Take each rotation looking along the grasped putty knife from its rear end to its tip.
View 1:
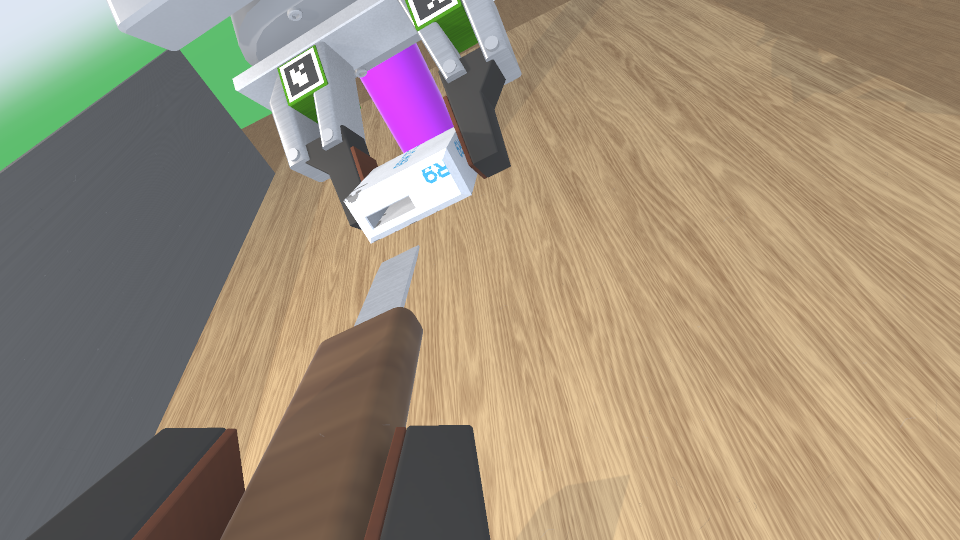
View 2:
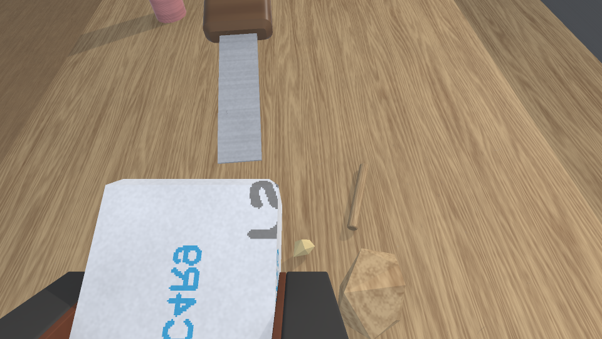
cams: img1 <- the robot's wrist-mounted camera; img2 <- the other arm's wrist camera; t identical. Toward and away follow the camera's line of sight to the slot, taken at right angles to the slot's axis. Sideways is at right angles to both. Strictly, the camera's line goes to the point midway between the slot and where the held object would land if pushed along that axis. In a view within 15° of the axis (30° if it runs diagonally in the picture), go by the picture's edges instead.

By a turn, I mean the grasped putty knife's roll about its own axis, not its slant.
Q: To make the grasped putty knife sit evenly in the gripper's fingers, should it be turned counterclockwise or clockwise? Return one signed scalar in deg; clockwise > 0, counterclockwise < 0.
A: 26

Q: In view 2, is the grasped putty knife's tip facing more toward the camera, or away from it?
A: toward

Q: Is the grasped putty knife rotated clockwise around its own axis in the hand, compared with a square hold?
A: no
